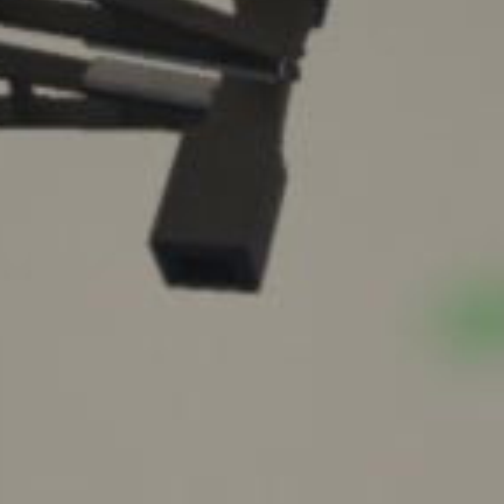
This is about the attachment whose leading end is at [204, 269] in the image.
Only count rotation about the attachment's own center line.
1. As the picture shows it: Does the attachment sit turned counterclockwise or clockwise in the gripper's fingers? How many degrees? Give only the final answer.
counterclockwise, 14 degrees
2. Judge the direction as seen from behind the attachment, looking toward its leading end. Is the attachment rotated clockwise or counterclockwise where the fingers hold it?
clockwise
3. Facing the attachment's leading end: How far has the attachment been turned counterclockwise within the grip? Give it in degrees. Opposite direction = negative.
14
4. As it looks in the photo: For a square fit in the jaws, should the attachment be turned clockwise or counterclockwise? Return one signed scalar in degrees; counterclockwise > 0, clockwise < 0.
-14
